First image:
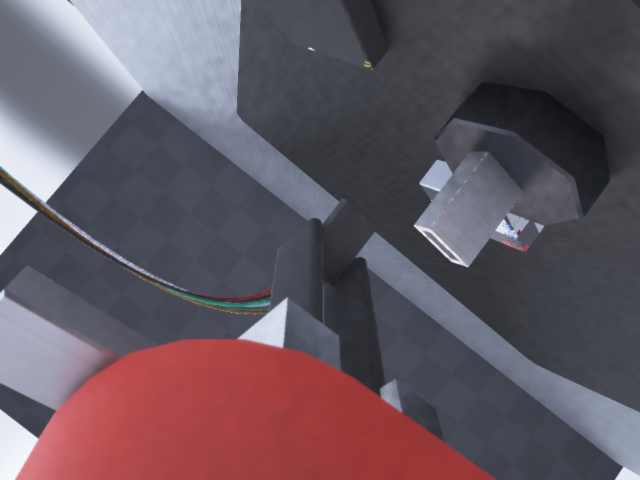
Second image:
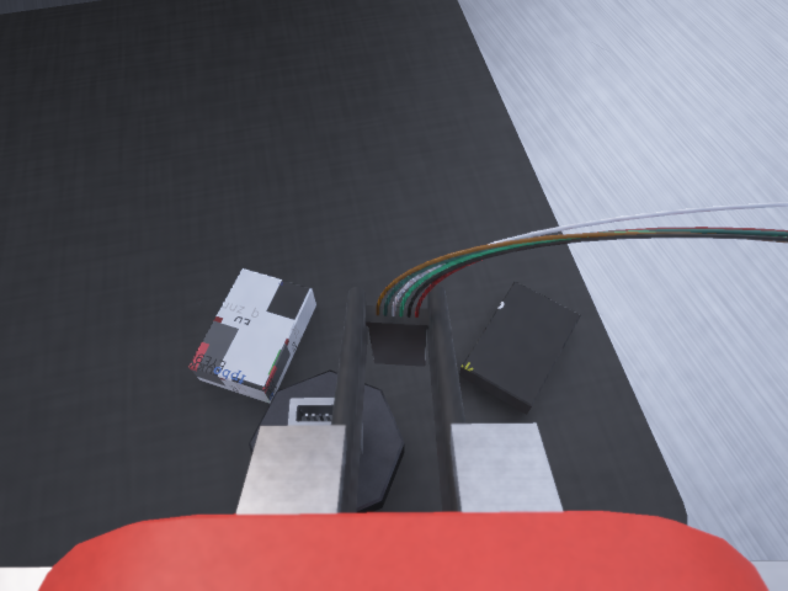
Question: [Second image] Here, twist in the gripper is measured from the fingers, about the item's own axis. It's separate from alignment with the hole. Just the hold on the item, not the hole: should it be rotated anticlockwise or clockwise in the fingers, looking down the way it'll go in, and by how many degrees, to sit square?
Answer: Anticlockwise, 5°
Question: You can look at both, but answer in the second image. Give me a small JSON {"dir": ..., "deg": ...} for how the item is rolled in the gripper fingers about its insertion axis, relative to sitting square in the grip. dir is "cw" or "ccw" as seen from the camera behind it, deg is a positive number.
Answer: {"dir": "cw", "deg": 5}
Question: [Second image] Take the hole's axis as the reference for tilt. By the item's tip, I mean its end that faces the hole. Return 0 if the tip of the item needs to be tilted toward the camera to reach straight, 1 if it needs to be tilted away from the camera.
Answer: 1
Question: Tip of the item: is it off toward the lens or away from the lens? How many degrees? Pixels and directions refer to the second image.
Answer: Toward the lens, 4°
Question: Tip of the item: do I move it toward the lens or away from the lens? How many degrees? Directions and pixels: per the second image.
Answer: Away from the lens, 4°
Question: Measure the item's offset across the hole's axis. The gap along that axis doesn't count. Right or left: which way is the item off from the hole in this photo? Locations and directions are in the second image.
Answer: It's off to the right.
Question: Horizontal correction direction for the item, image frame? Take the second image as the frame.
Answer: left
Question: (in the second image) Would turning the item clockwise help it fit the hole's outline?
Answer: No.
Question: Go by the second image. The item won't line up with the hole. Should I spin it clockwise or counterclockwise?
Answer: Spin it 5° counterclockwise.
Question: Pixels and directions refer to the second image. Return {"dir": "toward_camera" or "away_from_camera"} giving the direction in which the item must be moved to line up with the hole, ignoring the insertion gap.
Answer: {"dir": "toward_camera"}
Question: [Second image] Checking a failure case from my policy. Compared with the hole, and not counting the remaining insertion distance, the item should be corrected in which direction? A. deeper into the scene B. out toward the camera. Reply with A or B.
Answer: B
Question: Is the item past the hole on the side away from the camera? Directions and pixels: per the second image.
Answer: Yes
